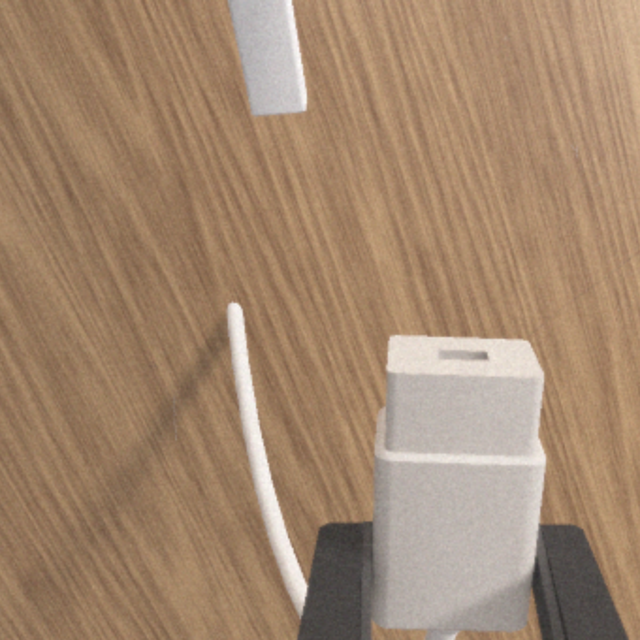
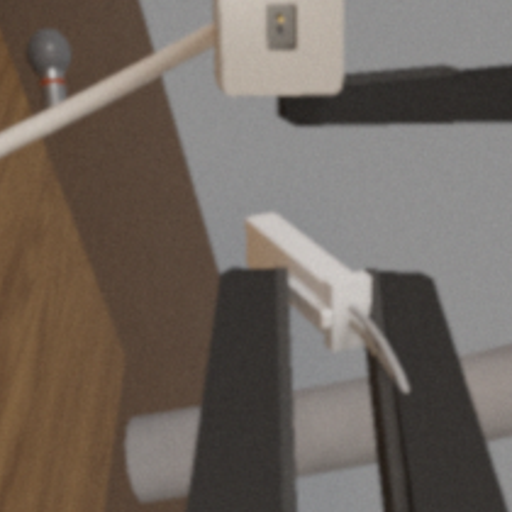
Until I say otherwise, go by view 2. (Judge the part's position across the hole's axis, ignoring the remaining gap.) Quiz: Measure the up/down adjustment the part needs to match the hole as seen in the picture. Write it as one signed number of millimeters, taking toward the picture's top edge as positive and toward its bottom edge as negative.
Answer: +25.6 mm

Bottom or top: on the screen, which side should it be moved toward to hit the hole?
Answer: top

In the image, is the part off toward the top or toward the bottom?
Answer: Bottom

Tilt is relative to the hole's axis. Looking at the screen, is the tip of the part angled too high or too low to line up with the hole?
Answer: Too high

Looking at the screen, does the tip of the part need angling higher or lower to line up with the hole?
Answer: Lower

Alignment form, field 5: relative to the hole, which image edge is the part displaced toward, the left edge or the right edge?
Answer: Left edge

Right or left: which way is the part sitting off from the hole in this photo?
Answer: left

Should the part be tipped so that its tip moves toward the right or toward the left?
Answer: Its tip should move toward the right.
